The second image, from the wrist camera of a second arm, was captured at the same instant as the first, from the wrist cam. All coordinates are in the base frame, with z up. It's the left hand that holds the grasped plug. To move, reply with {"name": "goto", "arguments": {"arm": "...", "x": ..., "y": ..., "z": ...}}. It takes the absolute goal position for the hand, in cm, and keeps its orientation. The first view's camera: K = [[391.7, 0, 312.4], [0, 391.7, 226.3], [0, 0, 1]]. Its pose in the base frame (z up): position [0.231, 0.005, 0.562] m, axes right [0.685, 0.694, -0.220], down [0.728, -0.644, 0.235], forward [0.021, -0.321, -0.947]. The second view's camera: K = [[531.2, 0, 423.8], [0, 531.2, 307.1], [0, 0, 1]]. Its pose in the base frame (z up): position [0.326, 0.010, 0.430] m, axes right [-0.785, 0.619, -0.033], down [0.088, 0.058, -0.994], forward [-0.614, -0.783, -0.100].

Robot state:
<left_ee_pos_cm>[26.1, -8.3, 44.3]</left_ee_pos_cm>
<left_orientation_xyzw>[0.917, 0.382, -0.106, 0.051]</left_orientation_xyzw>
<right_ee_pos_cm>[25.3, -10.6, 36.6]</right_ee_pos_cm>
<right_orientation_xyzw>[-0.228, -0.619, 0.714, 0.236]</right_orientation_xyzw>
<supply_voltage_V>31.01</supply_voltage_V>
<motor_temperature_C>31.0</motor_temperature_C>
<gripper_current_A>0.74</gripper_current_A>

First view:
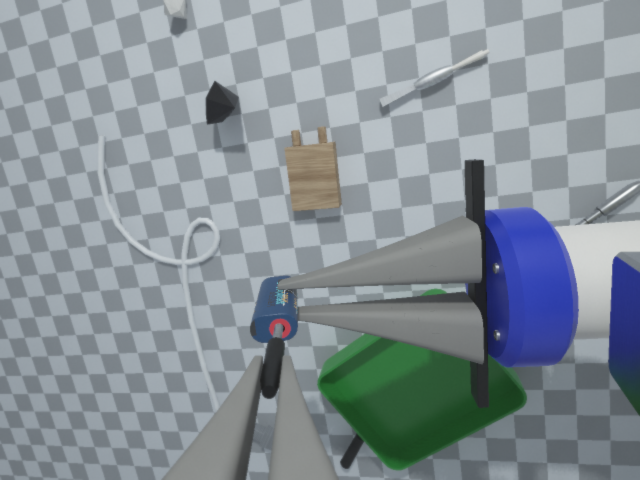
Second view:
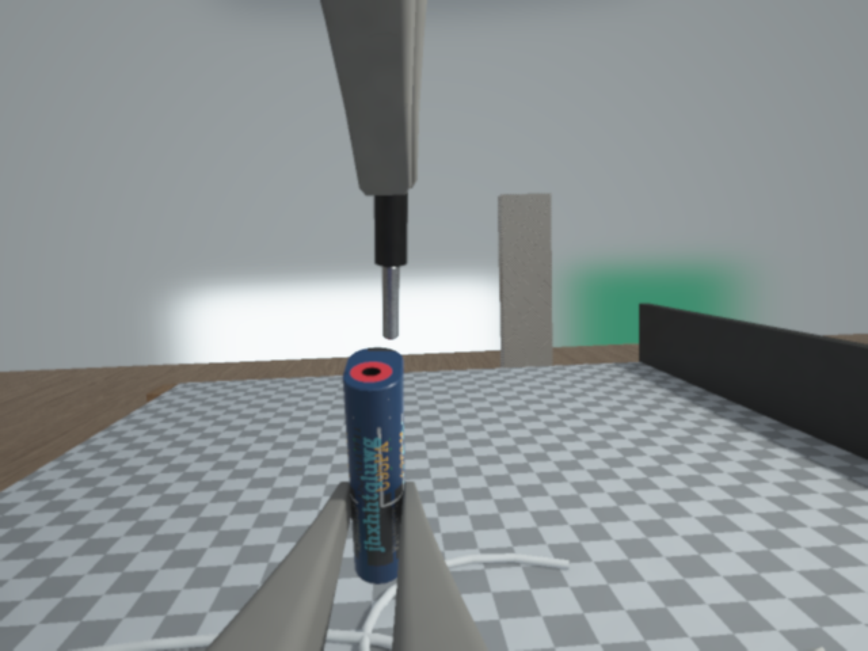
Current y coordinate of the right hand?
-10.6 cm
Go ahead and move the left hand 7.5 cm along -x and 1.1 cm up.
{"name": "goto", "arguments": {"arm": "left", "x": 18.6, "y": -8.3, "z": 45.4}}
